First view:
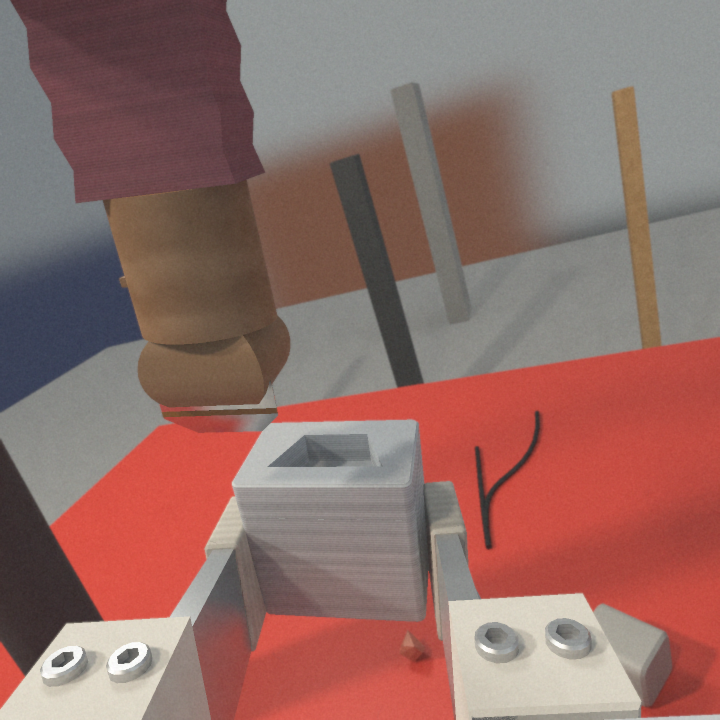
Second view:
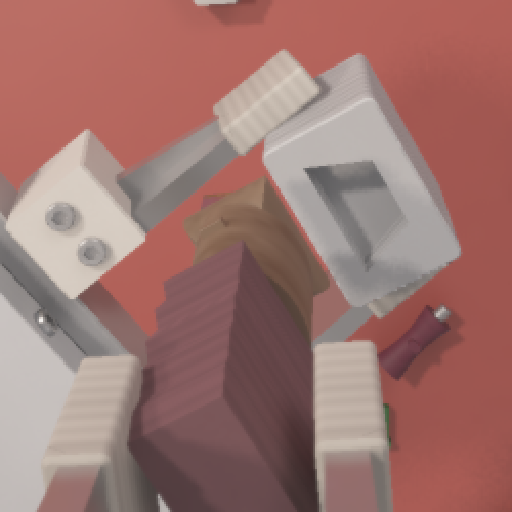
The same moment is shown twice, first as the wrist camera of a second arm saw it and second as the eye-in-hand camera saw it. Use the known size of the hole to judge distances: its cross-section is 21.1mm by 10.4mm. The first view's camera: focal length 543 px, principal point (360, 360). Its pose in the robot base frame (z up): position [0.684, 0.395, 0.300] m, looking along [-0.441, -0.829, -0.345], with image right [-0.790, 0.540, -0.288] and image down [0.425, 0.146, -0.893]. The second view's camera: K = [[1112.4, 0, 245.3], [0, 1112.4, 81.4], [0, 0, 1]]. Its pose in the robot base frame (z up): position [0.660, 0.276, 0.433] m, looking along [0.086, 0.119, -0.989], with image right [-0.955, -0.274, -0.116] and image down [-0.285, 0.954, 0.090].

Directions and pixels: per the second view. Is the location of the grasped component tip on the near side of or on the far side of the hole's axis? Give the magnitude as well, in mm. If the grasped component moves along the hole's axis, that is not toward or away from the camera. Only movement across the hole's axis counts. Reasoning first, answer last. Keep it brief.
The second view: tip at (260, 222), hole at (362, 206)
The first view: tip at (235, 423), hole at (329, 449)
Let g be the gap along the axis, d the offset away from the second view's camera, and s the offset to the right in the second view
s ≈ -16.2 mm
In the second view it looks 0.4 mm out along the axis: 0.36 g + 0.93 d + 0.11 s = 0.4
In the first view it looks 6.7 mm out along the axis: 0.84 g - 0.39 d + 0.38 s = 6.7
Solving: g = 13.9 mm, d = -3.0 mm
Answer: Near side, 3.0 mm
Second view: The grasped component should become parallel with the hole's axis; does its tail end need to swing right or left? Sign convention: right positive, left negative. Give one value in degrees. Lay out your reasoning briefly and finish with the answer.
Tip at (260, 222)
50 mm back along its center line: (241, 394)
If it were straight, that would be at (242, 395)
The difference has a component of 1.1 px left
At about 9.22 px/mm, that's 1.1 / 9.22 = 0.1 mm
Its tail end leans asin(0.1 / 50) = 0° that way
Answer: 0
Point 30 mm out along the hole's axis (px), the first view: (302, 294)
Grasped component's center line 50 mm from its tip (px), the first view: (142, 63)
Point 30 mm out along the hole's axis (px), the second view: (374, 285)
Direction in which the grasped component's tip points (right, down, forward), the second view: [0.05, -0.25, 0.97]
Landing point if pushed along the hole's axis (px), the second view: (263, 191)
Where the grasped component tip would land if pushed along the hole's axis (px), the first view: (253, 494)
